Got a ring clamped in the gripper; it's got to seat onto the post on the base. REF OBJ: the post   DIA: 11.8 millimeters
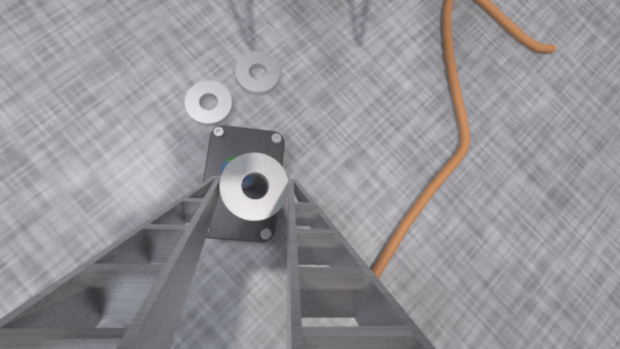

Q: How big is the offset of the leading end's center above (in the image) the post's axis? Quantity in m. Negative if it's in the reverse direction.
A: -0.0104
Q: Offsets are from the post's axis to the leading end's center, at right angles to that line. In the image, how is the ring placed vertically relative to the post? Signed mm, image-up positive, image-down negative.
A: -10.4 mm
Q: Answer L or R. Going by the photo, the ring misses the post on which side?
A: R
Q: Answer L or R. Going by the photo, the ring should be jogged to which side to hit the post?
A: L
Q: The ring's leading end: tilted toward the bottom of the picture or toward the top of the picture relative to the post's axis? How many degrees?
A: 0.0°
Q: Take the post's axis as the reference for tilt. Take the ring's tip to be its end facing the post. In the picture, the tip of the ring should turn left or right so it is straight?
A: right
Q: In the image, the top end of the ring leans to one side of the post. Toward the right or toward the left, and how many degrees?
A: Toward the right, 10.6°
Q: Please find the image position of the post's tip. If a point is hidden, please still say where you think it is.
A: (233, 167)
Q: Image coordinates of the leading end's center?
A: (254, 187)
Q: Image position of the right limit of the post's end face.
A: (241, 168)
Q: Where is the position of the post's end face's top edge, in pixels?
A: (233, 159)
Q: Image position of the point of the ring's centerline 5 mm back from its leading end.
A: (255, 186)
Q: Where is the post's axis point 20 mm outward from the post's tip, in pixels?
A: (225, 158)
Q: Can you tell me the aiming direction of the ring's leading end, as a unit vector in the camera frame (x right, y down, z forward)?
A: [-0.29, 0.17, 0.94]
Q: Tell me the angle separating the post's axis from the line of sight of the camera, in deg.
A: 14.5
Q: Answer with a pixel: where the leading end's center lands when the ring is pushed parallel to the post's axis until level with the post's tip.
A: (255, 189)
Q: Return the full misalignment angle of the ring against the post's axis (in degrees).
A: 10.6
